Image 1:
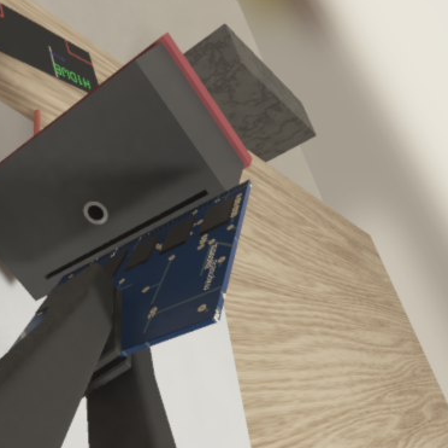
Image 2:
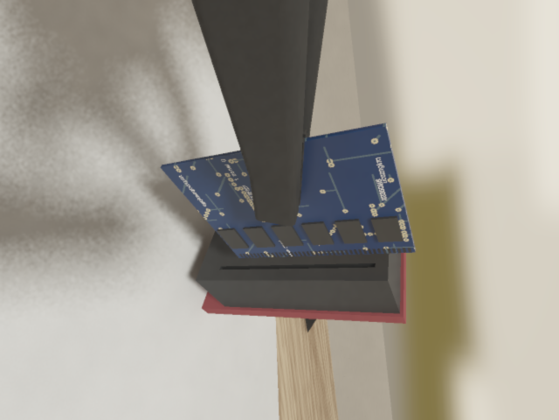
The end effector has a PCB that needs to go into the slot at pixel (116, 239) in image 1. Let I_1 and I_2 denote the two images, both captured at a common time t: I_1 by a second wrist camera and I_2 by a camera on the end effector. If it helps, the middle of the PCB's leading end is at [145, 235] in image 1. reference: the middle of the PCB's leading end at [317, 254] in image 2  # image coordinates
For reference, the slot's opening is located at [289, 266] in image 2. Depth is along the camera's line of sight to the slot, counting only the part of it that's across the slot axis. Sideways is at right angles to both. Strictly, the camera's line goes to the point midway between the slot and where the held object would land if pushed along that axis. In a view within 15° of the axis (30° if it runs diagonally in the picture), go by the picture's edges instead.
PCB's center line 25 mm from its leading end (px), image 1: [122, 276]
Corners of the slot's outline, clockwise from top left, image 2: [222, 266], [372, 263], [371, 267], [221, 269]
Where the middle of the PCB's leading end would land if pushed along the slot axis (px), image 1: [153, 220]
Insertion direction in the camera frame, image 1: [0.32, -0.46, 0.83]
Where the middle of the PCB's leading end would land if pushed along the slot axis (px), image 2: [324, 266]
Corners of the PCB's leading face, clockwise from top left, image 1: [66, 274], [243, 181], [246, 185], [68, 277]
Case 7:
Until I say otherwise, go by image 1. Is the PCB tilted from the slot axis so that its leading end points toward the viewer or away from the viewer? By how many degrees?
0.0°
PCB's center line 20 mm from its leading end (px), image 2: [302, 228]
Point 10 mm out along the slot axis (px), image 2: [281, 256]
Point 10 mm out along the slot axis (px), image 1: [107, 253]
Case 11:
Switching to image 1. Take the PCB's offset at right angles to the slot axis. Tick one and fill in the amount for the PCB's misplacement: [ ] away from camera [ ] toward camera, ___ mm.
Toward camera, 17 mm
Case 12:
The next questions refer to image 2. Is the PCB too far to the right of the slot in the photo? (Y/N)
Y
